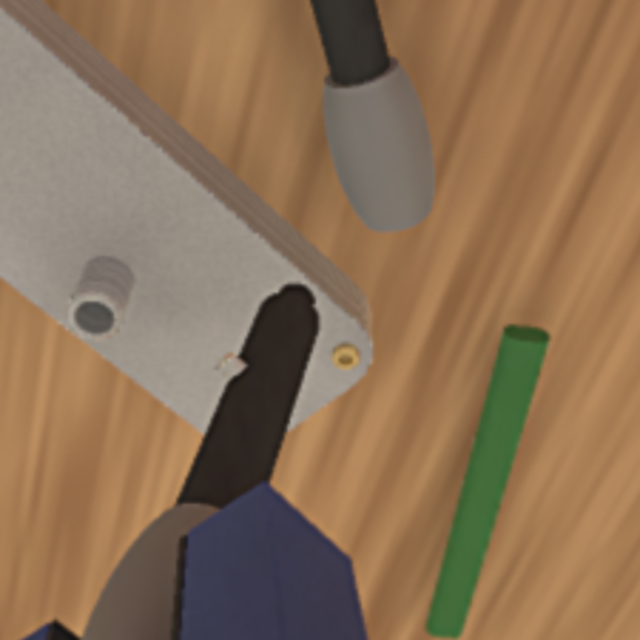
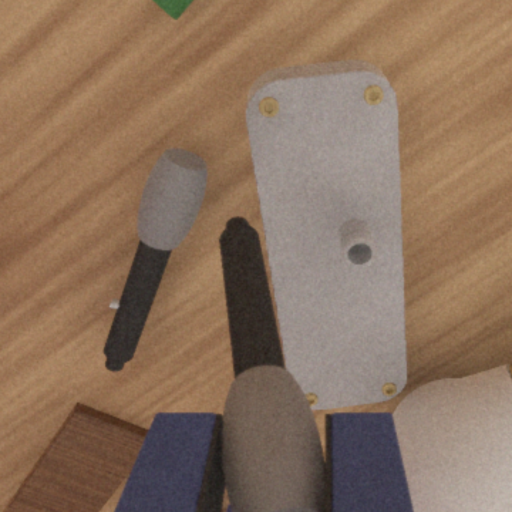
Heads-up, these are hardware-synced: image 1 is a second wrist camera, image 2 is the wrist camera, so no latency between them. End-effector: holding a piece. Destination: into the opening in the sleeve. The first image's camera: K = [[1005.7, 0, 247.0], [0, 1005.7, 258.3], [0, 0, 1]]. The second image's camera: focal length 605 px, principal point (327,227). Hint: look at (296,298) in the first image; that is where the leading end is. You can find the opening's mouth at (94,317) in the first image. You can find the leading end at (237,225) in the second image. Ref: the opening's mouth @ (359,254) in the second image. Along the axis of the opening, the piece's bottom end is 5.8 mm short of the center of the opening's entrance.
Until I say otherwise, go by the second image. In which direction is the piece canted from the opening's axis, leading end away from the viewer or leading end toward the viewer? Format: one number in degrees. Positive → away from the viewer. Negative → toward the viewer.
-8

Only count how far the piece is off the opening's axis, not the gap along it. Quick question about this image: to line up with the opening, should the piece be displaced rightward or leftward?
It should be displaced rightward.

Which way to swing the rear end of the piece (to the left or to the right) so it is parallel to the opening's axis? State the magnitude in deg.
6 degrees left

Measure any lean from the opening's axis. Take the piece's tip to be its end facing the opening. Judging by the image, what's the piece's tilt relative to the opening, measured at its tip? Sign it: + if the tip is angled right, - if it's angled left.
-6°

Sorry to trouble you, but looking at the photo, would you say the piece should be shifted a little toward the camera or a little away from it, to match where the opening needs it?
away

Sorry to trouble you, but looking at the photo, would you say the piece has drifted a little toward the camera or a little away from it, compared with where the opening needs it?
toward

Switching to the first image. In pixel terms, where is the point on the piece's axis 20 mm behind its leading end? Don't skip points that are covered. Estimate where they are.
(262,390)

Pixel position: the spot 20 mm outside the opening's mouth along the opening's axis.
(62,408)

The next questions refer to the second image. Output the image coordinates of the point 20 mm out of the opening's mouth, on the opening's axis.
(373,304)

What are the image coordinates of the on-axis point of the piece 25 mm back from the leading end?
(249,305)

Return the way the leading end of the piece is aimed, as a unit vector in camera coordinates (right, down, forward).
[-0.21, -0.58, 0.79]

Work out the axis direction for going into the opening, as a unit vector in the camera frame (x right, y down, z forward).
[-0.09, -0.48, 0.87]

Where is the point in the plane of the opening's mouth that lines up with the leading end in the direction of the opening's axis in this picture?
(238,213)

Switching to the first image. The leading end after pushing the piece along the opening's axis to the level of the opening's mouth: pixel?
(297,274)
